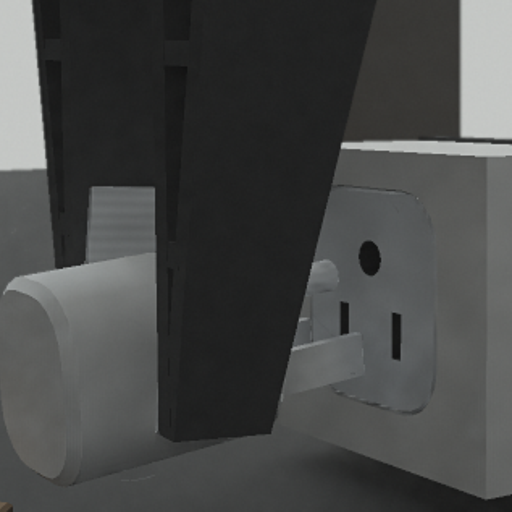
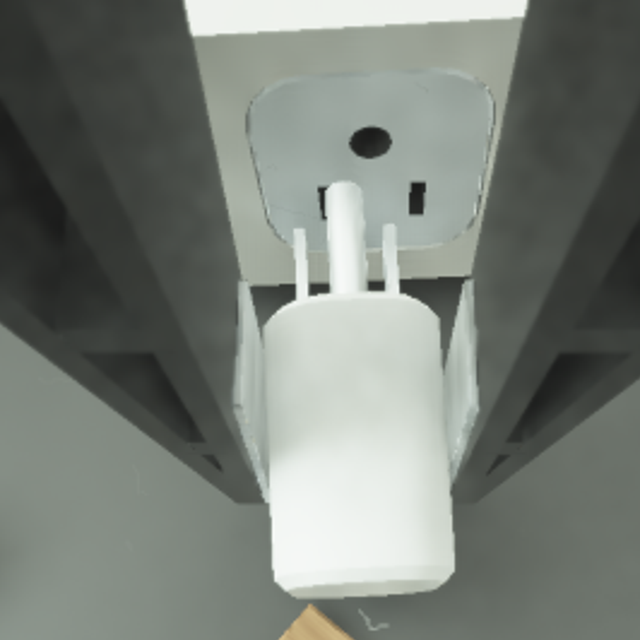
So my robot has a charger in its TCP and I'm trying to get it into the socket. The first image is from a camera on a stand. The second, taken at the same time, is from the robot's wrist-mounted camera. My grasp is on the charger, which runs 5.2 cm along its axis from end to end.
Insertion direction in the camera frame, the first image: [0.85, -0.01, 0.52]
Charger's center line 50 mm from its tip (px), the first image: [41, 380]
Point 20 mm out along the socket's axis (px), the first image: [260, 307]
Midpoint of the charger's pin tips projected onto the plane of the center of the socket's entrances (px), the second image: [343, 190]
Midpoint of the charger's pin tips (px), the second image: [344, 215]

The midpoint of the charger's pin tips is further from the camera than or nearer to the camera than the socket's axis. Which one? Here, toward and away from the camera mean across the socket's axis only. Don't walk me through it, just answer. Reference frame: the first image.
Further
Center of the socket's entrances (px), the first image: [369, 296]
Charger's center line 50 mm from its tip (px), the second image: [364, 577]
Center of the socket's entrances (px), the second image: [371, 175]
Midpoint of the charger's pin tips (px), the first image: [333, 312]

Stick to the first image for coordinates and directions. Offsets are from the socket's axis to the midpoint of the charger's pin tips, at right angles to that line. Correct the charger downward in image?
No

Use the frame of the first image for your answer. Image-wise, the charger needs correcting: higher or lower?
Higher

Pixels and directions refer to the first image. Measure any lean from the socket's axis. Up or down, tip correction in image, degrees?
Down 6°
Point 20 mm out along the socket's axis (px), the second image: [375, 312]
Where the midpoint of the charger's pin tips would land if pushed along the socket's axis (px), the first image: [354, 310]

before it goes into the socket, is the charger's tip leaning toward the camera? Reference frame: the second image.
yes

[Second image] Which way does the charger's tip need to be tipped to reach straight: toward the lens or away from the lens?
Away from the lens, by 5°.

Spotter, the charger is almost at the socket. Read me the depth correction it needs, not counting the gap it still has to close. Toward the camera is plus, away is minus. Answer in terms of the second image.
+2.6 mm
